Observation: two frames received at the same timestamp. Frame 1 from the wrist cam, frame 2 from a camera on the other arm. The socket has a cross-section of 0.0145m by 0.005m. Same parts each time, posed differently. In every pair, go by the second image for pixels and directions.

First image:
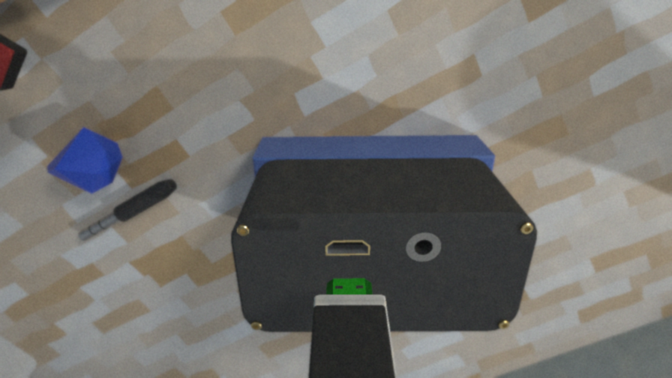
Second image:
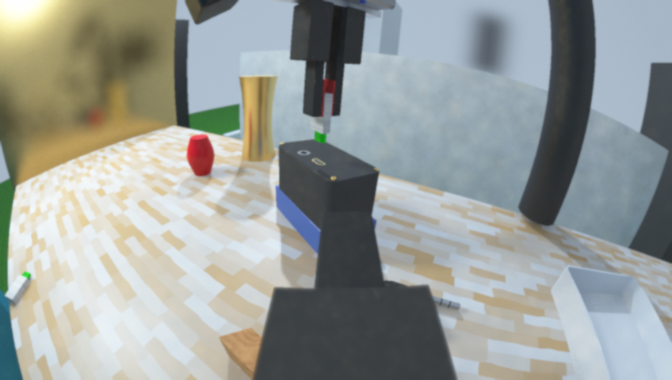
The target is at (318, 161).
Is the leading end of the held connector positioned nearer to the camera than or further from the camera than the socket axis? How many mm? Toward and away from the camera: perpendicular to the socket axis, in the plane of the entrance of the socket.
0 mm
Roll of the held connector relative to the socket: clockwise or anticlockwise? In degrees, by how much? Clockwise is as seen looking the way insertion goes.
0°
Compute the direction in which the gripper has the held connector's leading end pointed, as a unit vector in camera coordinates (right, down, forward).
[-0.08, 0.89, 0.44]
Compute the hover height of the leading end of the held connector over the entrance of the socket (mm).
19 mm

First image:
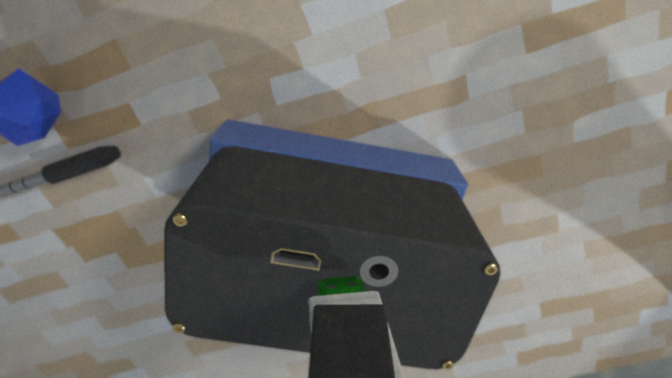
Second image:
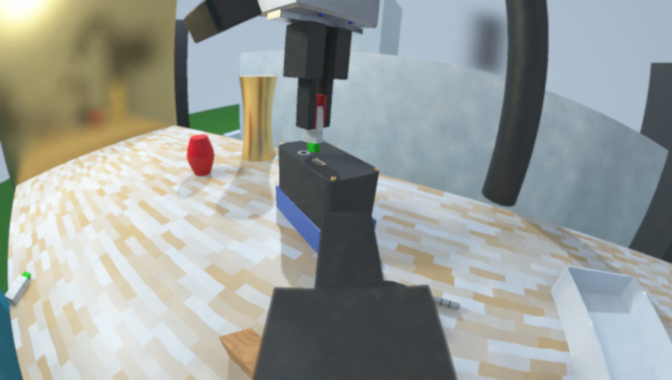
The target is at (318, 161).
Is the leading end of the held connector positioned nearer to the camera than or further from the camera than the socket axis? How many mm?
further, 14 mm
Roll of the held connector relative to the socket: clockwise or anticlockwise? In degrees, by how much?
anticlockwise, 11°
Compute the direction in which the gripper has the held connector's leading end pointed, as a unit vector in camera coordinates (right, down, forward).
[-0.01, 0.94, 0.35]
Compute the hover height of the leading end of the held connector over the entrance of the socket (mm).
5 mm

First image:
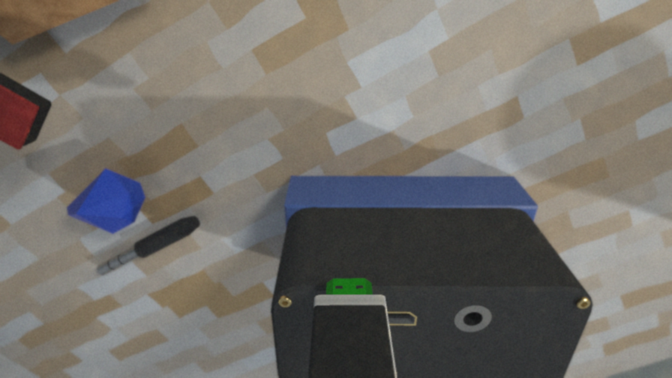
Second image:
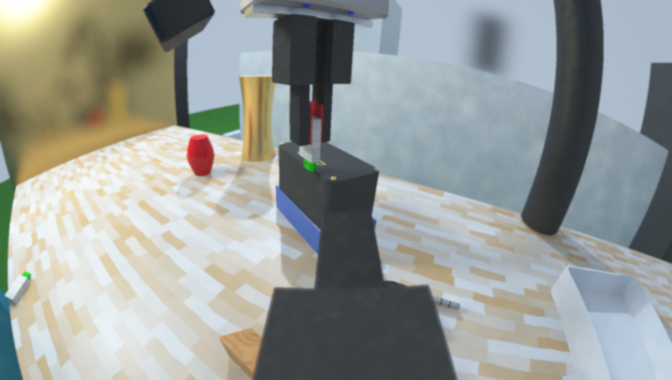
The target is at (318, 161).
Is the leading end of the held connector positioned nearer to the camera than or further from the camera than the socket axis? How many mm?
nearer, 22 mm
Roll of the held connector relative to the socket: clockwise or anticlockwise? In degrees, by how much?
anticlockwise, 1°
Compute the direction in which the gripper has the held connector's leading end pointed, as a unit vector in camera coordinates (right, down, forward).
[-0.05, 0.89, 0.46]
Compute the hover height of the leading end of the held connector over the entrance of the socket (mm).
2 mm
